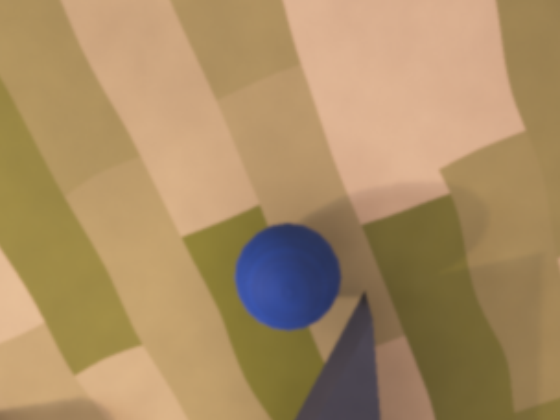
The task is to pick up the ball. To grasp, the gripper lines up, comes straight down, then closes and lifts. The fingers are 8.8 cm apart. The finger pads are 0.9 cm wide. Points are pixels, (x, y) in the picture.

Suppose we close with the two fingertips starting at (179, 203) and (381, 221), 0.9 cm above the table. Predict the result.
A finger catches its edge, and pushes it aside.
